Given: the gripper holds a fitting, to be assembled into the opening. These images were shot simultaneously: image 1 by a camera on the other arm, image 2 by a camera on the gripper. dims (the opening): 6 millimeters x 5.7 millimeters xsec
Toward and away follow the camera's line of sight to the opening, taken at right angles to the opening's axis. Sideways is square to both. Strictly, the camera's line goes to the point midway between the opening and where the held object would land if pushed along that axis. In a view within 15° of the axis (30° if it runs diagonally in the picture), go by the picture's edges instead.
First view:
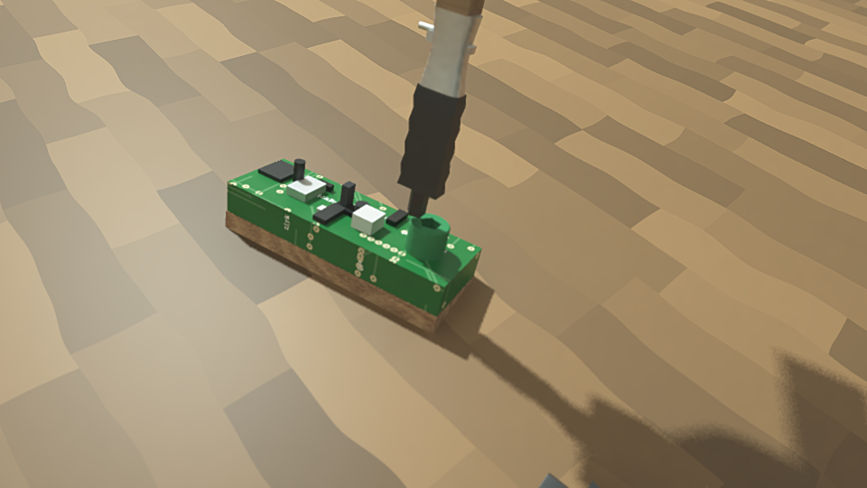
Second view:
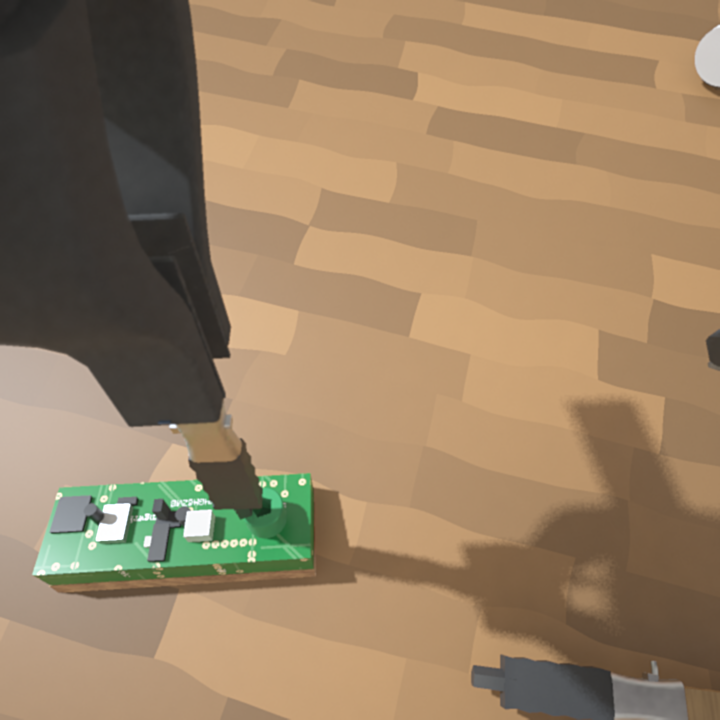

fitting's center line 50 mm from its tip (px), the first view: [455, 23]
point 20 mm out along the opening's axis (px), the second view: [249, 474]
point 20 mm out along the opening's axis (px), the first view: [445, 157]
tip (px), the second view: [244, 510]
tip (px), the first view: [415, 213]
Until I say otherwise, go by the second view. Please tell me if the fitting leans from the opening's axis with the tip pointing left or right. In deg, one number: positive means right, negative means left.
0.0
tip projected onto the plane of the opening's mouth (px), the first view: [414, 219]
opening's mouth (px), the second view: [261, 506]
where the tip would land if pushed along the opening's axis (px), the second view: [245, 513]
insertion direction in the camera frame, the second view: [0.01, 0.61, 0.79]
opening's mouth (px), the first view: [430, 223]
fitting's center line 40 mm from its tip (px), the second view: [209, 437]
